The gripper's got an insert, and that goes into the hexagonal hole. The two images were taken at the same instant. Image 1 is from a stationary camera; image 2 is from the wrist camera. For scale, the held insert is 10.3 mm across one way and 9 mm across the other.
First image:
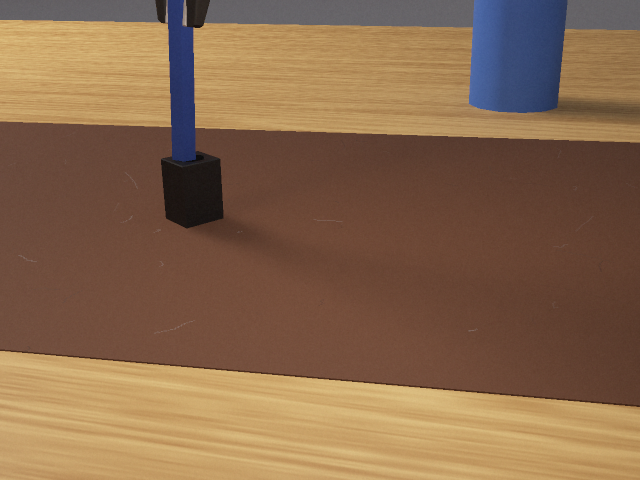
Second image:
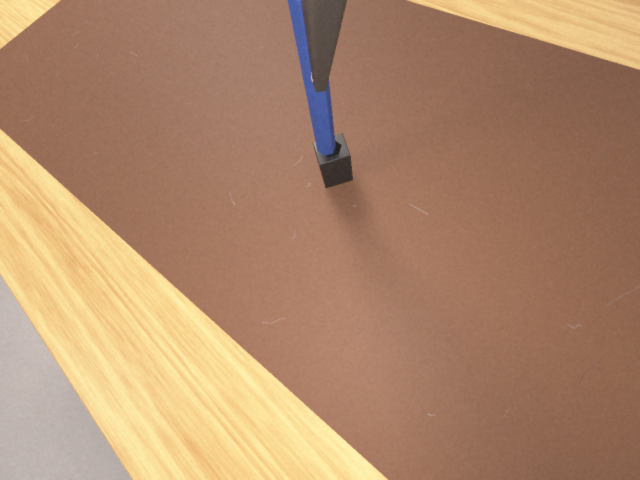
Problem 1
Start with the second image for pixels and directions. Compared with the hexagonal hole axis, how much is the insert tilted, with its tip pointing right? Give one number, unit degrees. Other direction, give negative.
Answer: -2
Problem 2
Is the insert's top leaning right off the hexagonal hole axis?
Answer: yes
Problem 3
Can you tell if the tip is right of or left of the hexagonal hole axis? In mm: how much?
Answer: left, 2 mm
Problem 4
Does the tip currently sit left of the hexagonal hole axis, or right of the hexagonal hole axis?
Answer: left
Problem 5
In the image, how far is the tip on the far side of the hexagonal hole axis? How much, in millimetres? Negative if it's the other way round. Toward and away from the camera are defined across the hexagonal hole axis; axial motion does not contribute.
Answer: 1
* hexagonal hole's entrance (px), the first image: (190, 158)
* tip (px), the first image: (184, 157)
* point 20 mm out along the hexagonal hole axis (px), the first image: (186, 107)
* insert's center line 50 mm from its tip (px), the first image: (180, 25)
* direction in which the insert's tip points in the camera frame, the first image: [-0.04, 0.93, 0.37]
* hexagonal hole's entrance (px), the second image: (331, 148)
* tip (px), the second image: (326, 147)
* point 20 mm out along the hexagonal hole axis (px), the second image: (326, 121)
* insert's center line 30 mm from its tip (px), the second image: (320, 106)
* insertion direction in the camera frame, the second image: [0.15, 0.36, 0.92]
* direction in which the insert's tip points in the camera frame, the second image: [0.11, 0.33, 0.94]
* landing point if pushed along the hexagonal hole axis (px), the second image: (326, 148)
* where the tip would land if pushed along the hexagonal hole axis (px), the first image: (184, 158)
